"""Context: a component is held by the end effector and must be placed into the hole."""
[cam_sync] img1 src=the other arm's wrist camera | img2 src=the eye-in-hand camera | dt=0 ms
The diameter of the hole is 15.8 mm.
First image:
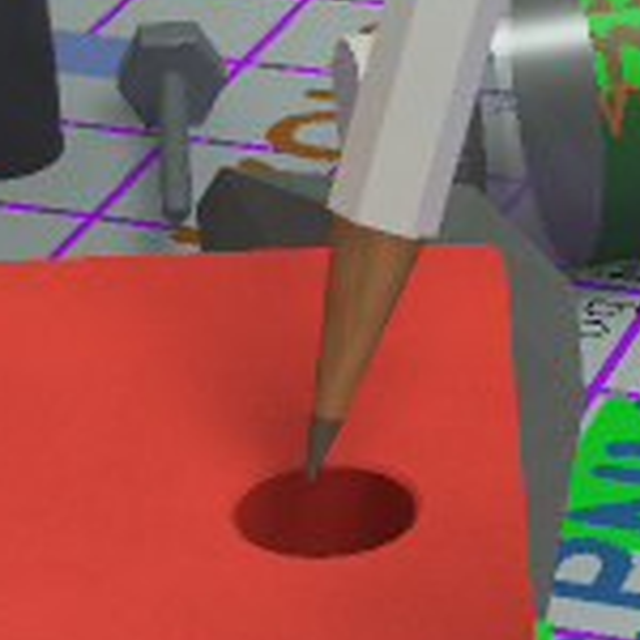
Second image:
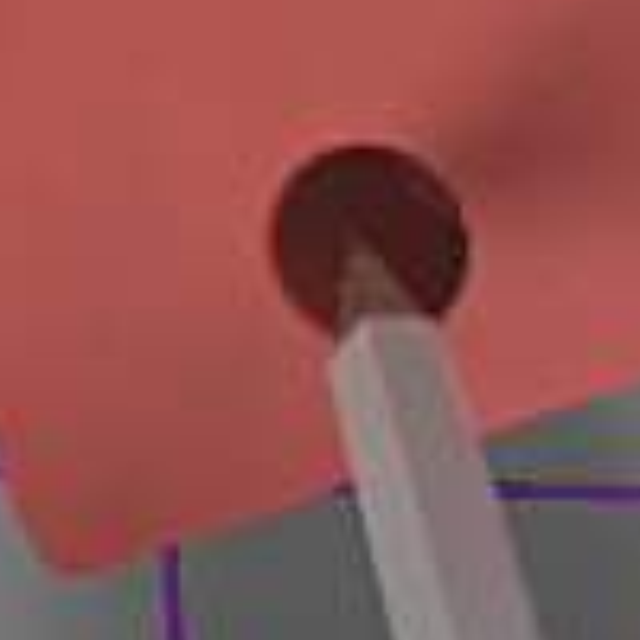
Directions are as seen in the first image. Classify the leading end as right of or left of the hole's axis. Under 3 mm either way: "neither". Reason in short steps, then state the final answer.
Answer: Leading end at [309, 477], hole at [324, 506]
Gap along the axis ≈ 2.8 mm
Pushed straight in, it lands at [311, 505]
Its miss has a component of 13.3 px left
Scale that way ≈ 11.69 px/mm
Offset = 13.3 / 11.69 = 1.1 mm
Final answer: neither
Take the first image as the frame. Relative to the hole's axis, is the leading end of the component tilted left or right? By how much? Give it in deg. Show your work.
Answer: Leading end at [309, 477]
30 mm back along its center line: [404, 138]
If it were straight, that would be at [291, 156]
The difference has a component of 115.2 px right
At about 12.22 px/mm, that's 115.2 / 12.22 = 9.4 mm
Its back end leans asin(9.4 / 30) = 18° that way, so its leading end points left
Final answer: Left, 18°
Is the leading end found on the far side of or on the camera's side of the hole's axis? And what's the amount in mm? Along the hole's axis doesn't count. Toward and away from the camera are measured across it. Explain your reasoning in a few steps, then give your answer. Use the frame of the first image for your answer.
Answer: The first image: leading end at [309, 477], hole at [324, 506]
The second image: leading end at [355, 239], hole at [367, 245]
Let g be the gap along the axis, d the offset away from the first image's camera, and s the offset to the right in the first image
s ≈ -1.1 mm
In the first image it looks 2.5 mm out along the axis: 0.86 g + 0.51 d = 2.5
In the second image it looks 0.4 mm out along the axis: 0.36 g - 0.89 d + 0.29 s = 0.4
Solving: g = 2.7 mm, d = 0.3 mm
Final answer: Far side, 0.3 mm
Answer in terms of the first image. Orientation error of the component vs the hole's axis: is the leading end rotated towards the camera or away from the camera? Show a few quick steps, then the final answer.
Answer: If it were straight, the component would be seen about 60° from end-on
It's seen about 77° from end-on
Its back end leans 77 - 60 = 17° away from the camera, so its leading end points towards the camera
Final answer: Towards
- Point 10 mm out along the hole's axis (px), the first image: [319, 404]
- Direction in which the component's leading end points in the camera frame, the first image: [-0.27, 0.93, 0.27]
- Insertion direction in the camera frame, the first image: [0.04, 0.84, 0.54]
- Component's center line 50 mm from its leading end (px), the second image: [444, 553]
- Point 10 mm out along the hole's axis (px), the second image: [332, 277]
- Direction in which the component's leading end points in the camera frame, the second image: [-0.18, -0.43, 0.89]
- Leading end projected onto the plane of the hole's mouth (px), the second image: [364, 230]
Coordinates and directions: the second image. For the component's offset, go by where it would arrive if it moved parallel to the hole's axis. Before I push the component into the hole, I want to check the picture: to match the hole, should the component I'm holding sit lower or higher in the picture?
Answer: lower
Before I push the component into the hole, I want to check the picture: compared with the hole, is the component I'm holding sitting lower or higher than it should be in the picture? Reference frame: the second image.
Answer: higher
